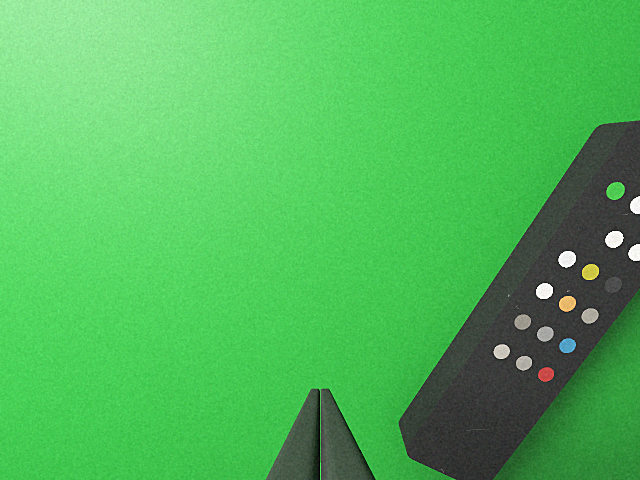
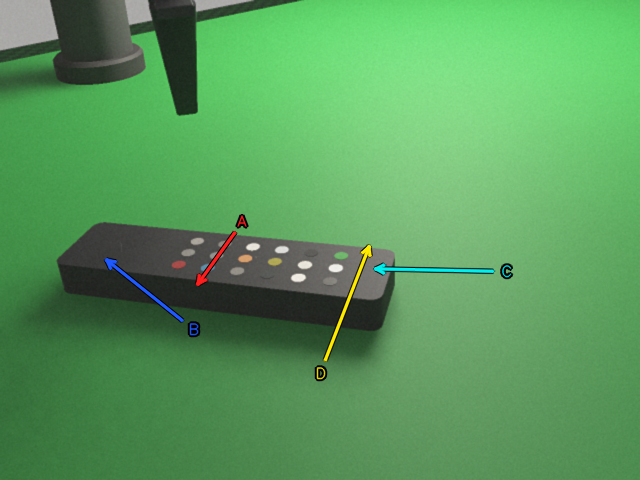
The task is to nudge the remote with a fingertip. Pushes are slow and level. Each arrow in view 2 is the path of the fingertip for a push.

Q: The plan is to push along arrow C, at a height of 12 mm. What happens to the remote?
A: It slides along with almost no turn.

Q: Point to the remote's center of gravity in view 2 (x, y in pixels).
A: (225, 271)
